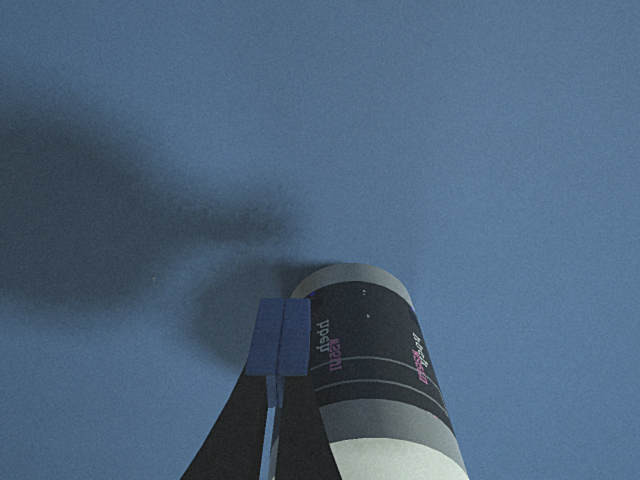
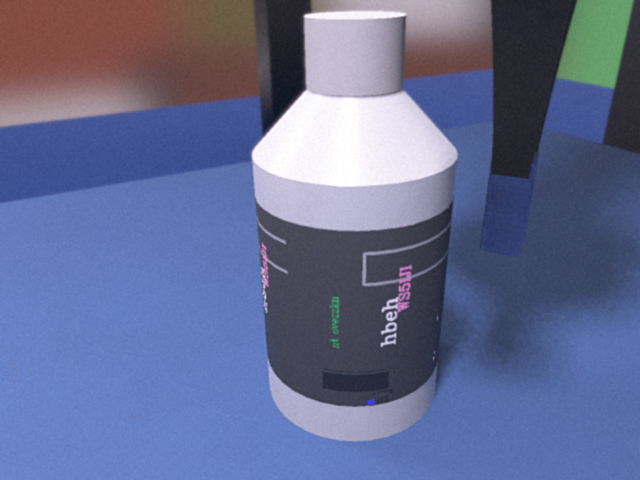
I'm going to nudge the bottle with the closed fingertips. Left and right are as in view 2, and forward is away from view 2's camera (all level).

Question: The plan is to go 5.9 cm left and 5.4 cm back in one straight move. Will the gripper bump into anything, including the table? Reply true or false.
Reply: true
